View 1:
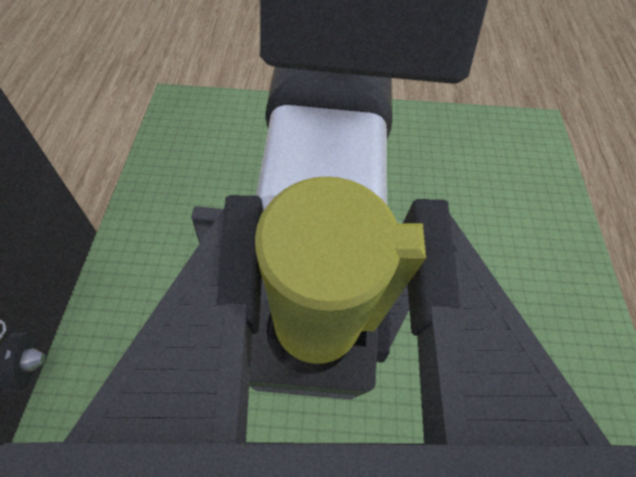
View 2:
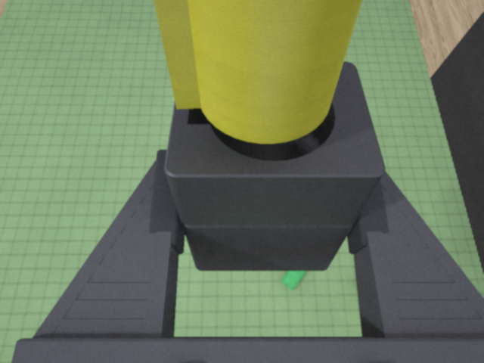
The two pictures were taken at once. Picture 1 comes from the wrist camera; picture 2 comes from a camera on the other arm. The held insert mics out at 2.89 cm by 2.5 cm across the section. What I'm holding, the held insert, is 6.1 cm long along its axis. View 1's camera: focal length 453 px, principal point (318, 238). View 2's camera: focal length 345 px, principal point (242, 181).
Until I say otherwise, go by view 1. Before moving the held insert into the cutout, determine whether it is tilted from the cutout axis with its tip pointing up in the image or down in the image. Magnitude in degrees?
down, 1 degree
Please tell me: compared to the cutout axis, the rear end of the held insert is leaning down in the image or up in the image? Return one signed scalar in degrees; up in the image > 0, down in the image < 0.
1
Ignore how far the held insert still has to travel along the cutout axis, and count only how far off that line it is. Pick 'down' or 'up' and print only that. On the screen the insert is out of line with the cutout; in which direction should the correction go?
down
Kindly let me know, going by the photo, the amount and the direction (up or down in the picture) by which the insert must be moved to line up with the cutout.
Down, 1.5 mm
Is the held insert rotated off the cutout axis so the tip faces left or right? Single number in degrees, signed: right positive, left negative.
0
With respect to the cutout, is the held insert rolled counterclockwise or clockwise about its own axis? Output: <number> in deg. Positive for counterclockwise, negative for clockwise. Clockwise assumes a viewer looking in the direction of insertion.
4
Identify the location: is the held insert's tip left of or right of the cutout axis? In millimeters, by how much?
right, 2.0 mm
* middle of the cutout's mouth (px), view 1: (310, 328)
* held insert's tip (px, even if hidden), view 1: (317, 320)
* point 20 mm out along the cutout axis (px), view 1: (311, 313)
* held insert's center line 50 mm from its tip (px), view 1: (325, 259)
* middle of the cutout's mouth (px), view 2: (271, 110)
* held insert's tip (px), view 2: (264, 97)
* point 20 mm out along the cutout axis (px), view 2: (280, 19)
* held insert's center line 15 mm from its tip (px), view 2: (270, 25)
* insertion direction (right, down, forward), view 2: [0.00, 0.56, 0.83]
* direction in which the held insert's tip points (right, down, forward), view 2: [-0.01, 0.54, 0.84]
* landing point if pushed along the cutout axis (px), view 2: (262, 116)
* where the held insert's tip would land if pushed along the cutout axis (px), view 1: (316, 323)
